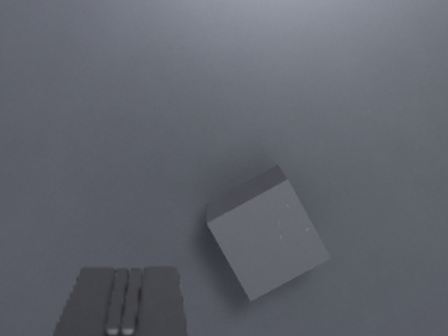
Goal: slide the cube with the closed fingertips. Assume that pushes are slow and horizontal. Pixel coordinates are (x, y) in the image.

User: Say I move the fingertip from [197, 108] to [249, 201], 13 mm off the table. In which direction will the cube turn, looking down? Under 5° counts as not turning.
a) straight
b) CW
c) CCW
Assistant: a
